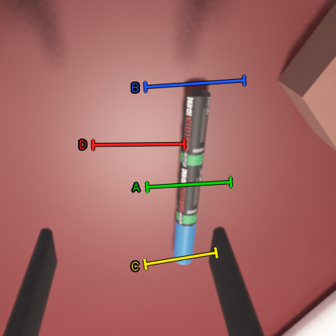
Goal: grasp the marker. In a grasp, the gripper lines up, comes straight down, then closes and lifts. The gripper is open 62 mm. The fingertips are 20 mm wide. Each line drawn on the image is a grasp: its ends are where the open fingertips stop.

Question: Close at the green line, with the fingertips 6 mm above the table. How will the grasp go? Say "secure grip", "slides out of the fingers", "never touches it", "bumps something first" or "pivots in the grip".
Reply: secure grip
